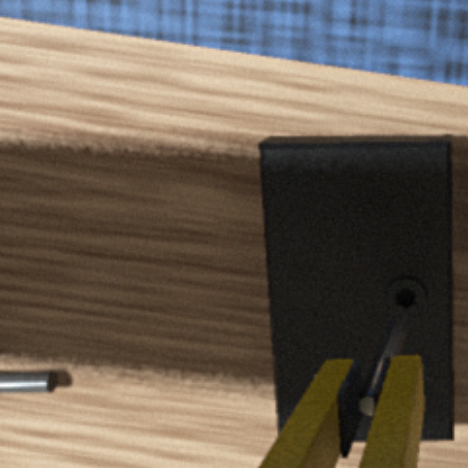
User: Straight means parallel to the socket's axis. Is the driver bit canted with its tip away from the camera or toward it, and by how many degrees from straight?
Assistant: Tip toward the camera, 5.5°

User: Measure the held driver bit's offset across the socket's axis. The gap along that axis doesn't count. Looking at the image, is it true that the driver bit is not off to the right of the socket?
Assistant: Yes

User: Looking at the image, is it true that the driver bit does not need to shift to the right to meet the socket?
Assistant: No

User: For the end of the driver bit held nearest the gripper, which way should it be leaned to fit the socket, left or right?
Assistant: right
